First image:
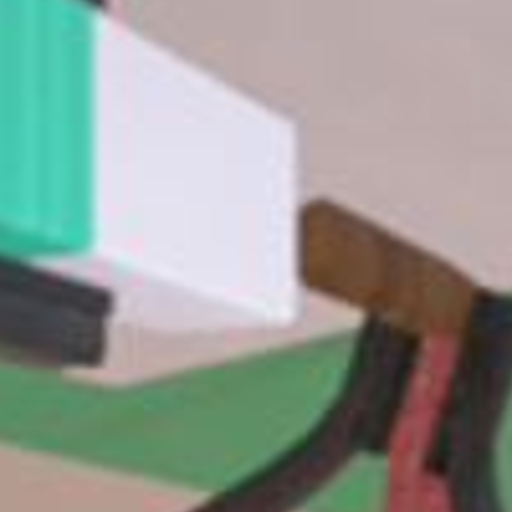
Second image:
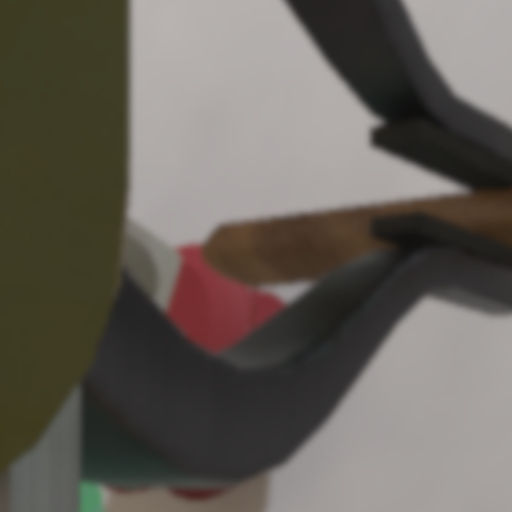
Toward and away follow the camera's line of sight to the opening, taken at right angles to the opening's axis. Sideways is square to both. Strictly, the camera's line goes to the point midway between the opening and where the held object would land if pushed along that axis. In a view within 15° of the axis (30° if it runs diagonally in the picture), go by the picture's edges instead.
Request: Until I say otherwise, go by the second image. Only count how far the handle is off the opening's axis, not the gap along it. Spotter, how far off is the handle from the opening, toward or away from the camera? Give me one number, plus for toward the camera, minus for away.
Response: -2.3 mm
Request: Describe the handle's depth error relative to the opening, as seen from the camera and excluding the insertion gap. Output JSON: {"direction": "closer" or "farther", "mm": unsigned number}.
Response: {"direction": "farther", "mm": 2.3}
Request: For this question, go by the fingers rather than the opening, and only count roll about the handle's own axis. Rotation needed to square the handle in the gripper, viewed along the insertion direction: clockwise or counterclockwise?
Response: Counterclockwise
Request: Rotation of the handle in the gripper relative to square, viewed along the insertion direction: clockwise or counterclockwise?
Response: Clockwise
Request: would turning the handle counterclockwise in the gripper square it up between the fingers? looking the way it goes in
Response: yes
